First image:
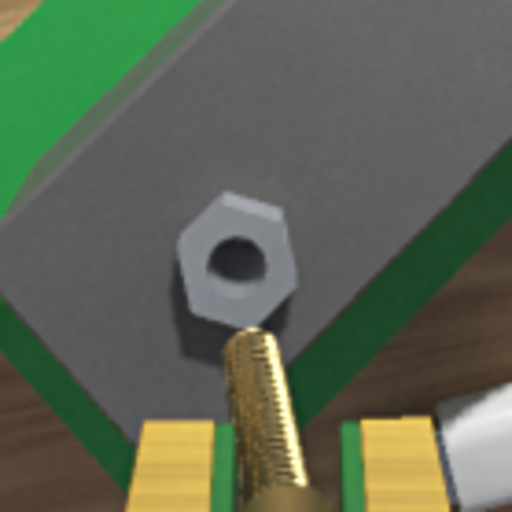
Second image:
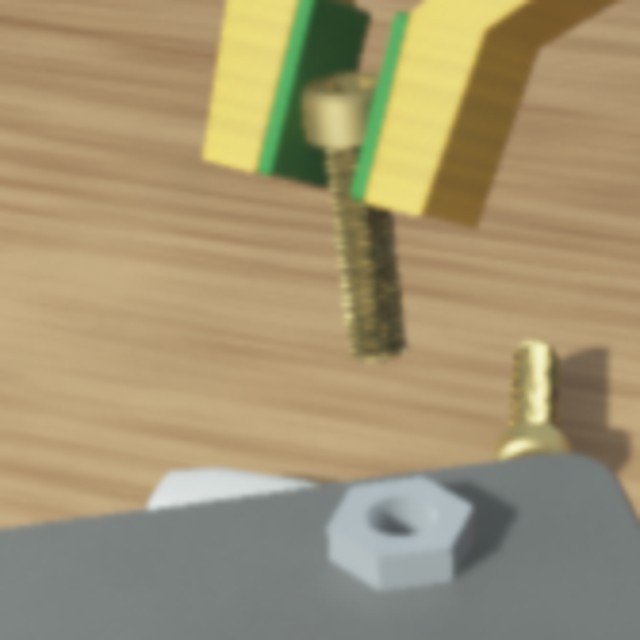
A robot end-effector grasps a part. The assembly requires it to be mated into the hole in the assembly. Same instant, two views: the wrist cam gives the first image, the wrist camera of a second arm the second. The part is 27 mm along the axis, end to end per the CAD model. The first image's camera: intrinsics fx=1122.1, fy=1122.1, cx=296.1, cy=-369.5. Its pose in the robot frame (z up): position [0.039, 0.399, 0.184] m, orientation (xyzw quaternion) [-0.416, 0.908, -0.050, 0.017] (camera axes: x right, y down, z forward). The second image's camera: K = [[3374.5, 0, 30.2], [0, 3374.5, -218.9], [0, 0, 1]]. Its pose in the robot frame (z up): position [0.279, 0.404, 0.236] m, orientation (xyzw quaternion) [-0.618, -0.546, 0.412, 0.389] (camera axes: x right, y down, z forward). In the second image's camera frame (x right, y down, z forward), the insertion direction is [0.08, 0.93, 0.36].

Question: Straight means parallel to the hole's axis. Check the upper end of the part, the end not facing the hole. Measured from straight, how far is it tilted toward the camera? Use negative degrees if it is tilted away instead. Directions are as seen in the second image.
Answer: -11.9°
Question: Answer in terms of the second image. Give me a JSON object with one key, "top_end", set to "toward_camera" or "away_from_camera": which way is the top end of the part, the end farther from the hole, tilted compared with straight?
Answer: {"top_end": "away_from_camera"}
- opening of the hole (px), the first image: (236, 267)
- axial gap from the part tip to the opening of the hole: 18 mm
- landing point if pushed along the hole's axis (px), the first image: (254, 275)
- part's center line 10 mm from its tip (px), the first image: (263, 428)
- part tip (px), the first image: (250, 355)
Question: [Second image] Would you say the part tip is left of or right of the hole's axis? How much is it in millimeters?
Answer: 1 mm left
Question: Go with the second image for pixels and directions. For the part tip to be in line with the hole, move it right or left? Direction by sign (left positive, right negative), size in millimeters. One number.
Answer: -1
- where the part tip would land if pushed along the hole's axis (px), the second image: (386, 506)
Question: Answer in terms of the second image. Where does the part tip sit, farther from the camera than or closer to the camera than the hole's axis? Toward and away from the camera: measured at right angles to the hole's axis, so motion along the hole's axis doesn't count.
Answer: farther
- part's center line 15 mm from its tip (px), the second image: (362, 205)
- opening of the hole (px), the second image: (400, 516)
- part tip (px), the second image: (378, 352)
